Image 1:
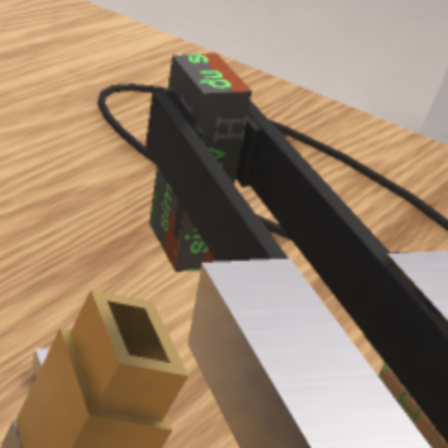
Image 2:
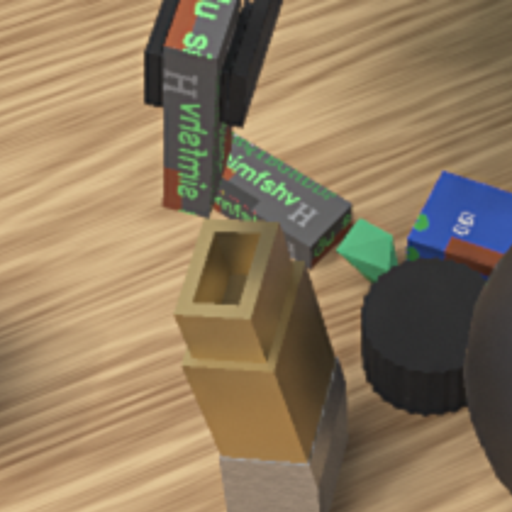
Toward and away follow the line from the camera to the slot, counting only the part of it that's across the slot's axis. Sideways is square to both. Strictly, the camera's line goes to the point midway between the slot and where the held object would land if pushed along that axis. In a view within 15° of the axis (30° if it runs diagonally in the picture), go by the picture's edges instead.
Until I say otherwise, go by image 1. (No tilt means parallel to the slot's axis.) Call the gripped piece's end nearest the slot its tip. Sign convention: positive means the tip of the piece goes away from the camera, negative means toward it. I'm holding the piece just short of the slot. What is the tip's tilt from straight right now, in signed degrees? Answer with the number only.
10

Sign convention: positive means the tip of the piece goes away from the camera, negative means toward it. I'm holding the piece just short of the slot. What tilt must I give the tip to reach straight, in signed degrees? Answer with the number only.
-10

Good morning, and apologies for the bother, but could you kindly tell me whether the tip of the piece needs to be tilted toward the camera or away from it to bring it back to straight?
Toward

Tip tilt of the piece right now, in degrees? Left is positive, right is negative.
-14°

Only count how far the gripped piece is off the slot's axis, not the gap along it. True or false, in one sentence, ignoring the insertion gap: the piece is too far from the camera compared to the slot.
False, it is not too far from the camera.

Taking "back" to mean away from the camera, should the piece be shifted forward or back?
back
